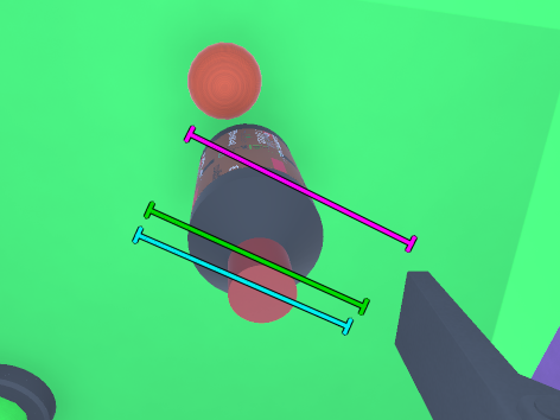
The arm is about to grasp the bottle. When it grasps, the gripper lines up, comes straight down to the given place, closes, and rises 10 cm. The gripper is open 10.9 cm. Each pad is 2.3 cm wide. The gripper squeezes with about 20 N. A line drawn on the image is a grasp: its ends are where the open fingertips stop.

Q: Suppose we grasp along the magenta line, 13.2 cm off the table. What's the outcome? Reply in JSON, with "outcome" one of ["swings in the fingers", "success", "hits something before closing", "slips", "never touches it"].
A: {"outcome": "never touches it"}
